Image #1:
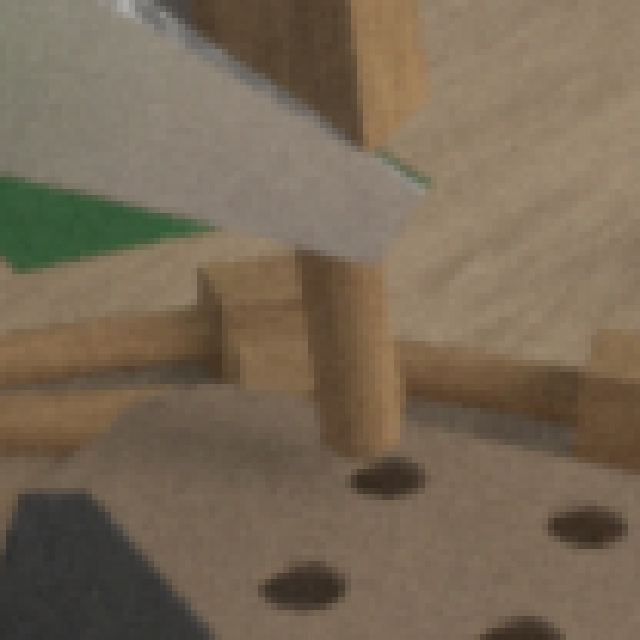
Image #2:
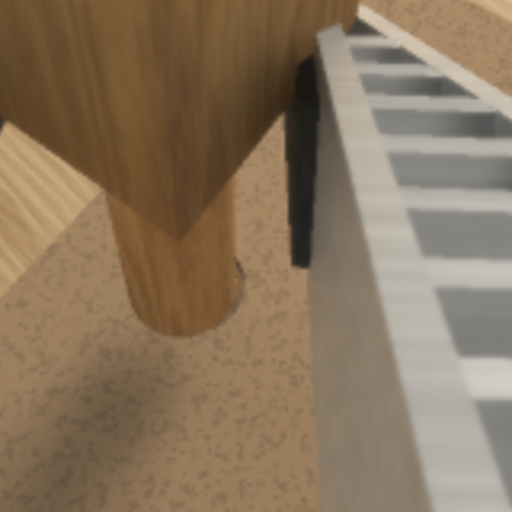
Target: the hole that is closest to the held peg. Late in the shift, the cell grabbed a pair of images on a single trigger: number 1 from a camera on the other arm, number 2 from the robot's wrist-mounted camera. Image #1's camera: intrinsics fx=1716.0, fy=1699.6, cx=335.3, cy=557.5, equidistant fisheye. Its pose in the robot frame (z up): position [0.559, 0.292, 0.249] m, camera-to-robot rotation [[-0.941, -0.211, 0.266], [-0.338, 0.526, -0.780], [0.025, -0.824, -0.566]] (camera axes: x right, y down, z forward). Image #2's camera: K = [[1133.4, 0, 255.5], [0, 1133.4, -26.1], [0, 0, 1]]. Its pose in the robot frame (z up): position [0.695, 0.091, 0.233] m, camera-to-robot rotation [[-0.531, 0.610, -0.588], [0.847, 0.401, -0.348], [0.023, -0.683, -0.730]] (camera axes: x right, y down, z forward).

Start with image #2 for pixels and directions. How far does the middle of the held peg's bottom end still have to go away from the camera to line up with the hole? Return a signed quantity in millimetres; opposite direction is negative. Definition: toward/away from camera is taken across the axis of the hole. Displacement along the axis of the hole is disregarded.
4

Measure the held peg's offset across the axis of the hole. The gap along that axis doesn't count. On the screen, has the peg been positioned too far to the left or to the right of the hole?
It has been positioned too far to the left.

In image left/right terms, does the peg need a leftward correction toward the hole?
No

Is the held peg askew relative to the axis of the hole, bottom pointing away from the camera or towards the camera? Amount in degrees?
8 degrees away

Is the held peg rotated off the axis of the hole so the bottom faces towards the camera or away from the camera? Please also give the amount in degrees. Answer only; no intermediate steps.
8 degrees away

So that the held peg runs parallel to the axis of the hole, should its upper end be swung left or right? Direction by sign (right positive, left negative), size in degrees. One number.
1

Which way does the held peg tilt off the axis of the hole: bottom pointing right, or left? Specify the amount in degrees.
1 degree right

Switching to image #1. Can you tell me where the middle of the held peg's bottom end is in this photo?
(362,443)

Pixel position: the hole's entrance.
(385,476)

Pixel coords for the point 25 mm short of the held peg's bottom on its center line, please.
(346,318)

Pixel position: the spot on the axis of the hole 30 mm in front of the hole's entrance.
(392,325)

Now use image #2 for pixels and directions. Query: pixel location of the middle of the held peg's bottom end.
(182,288)

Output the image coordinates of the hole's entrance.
(192,283)

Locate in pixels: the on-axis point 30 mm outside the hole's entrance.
(188,160)

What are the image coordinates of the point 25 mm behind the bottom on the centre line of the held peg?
(173,210)

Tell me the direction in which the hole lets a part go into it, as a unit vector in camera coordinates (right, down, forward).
[-0.02, 0.68, 0.73]

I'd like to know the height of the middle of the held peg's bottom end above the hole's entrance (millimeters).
7

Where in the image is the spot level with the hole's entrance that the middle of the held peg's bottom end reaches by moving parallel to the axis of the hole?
(183,312)

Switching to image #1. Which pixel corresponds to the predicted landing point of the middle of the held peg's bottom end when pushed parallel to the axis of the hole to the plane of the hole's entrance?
(361,475)
